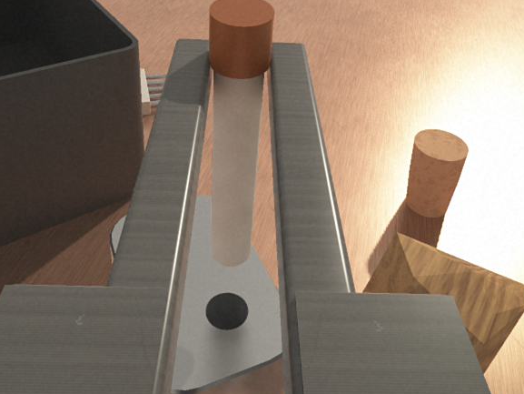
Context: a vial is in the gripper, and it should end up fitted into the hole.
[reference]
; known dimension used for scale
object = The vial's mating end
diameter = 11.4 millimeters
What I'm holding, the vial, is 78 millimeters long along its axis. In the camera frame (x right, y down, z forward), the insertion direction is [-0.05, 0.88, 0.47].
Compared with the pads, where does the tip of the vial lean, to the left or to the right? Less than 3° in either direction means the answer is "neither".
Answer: neither
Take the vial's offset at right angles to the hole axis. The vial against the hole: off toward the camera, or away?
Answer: away
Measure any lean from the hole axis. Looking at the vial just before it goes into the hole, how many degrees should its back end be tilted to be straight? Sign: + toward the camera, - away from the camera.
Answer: -5°
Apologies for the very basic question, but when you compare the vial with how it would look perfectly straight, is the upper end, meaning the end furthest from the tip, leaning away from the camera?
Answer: No
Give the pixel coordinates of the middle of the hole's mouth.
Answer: [226, 310]
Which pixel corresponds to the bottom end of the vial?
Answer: [230, 251]
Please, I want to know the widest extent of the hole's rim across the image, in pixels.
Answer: 43
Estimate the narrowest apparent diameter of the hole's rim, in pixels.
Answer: 37
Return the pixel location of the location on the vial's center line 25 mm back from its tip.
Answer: [233, 189]
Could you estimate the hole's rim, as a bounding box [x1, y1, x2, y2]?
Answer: [205, 292, 248, 330]
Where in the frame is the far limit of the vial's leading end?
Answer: [231, 236]
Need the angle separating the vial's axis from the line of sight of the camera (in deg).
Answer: 38
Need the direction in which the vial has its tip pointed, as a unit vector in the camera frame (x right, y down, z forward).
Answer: [-0.06, 0.84, 0.54]
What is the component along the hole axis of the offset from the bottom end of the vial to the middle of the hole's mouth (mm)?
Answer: 16.8
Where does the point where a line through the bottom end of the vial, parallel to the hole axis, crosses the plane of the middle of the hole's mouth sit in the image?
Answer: [229, 291]
